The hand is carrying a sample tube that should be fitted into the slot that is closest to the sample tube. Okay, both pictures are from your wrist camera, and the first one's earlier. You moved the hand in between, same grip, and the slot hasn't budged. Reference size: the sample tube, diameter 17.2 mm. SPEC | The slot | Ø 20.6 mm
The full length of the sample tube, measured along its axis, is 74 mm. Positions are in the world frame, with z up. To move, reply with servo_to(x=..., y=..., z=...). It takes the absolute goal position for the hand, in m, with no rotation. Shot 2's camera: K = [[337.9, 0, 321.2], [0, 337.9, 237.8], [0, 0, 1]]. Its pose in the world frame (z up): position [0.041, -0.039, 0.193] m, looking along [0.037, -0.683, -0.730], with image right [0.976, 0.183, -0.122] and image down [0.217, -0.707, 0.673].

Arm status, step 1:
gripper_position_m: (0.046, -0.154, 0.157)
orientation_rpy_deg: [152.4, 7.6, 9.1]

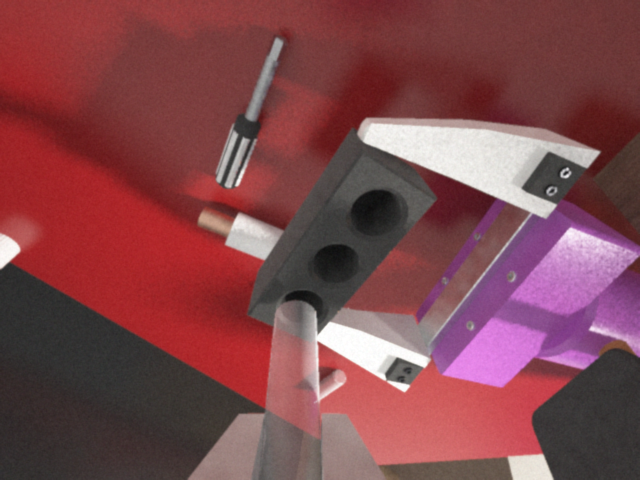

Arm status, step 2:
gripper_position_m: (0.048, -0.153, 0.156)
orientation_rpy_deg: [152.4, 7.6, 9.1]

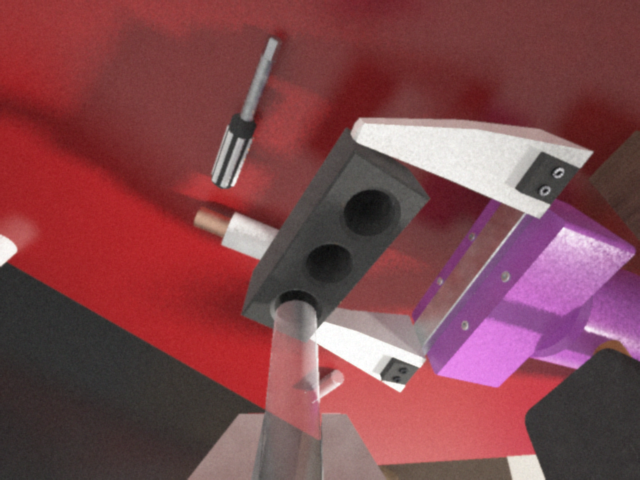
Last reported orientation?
[152.4, 7.6, 9.1]
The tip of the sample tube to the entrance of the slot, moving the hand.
servo_to(x=0.048, y=-0.163, z=0.147)
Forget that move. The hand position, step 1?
(0.046, -0.154, 0.157)
